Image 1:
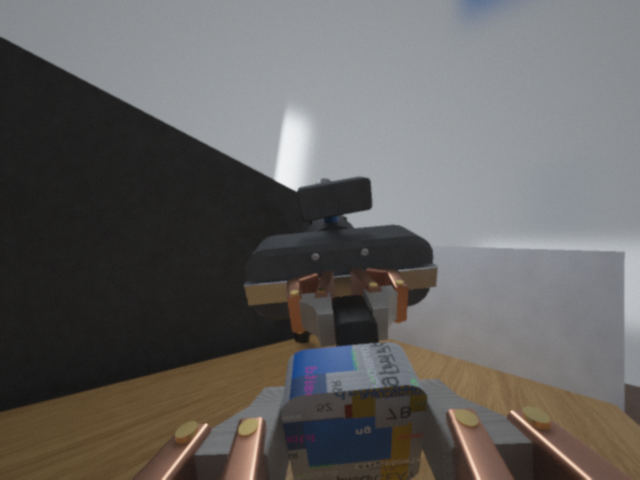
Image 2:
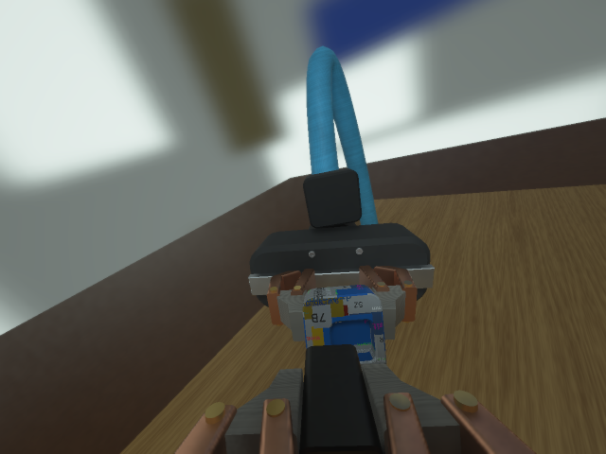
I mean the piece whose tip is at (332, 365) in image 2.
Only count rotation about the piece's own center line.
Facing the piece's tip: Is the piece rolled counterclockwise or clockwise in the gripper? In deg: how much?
0°

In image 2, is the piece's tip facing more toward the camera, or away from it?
away

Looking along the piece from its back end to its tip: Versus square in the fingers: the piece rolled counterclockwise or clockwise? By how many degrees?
0°
